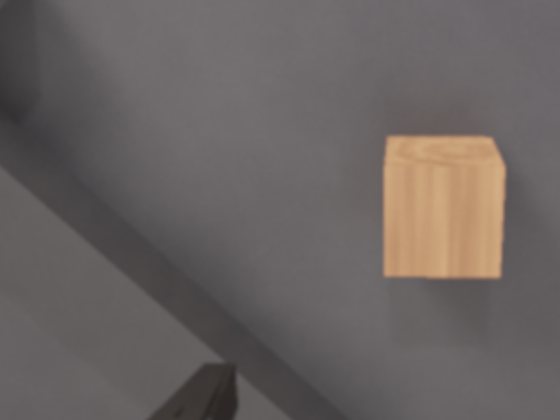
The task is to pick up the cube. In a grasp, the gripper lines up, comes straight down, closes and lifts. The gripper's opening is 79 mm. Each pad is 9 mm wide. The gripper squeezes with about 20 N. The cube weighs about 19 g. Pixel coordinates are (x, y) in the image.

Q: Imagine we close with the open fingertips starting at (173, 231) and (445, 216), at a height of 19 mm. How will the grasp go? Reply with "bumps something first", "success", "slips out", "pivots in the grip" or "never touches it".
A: bumps something first
